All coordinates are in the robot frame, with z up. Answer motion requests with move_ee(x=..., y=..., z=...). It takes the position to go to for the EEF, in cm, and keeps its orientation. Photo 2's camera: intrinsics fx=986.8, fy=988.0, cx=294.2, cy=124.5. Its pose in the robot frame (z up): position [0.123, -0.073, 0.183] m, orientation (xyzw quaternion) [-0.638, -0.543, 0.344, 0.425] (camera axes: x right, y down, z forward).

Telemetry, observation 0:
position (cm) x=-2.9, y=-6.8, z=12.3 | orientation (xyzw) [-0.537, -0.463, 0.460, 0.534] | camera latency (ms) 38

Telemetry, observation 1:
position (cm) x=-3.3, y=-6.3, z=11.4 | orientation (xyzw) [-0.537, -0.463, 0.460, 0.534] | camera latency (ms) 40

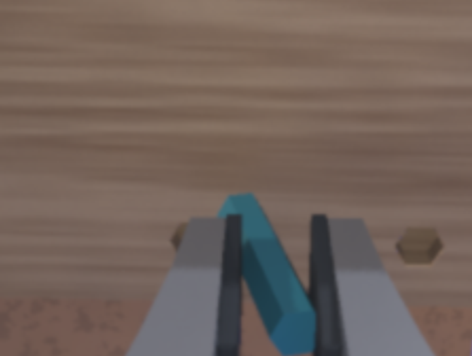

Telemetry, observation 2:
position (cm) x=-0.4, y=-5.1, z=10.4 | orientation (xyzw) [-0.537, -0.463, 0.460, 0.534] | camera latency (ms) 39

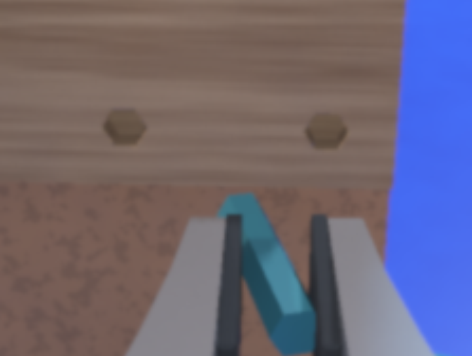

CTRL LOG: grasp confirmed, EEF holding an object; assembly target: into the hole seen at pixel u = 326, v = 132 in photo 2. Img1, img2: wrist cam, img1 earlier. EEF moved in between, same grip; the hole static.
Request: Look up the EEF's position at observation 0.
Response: x=-2.9, y=-6.8, z=12.3
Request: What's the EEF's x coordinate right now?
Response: -0.4 cm
